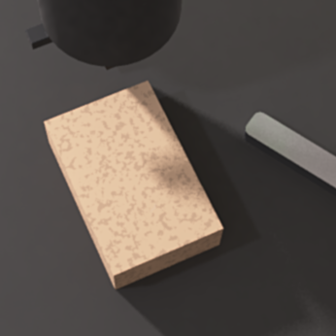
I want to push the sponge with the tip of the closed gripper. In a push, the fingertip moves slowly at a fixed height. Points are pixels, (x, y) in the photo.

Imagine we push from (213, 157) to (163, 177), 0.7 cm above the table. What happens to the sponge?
It slides along with almost no turn.
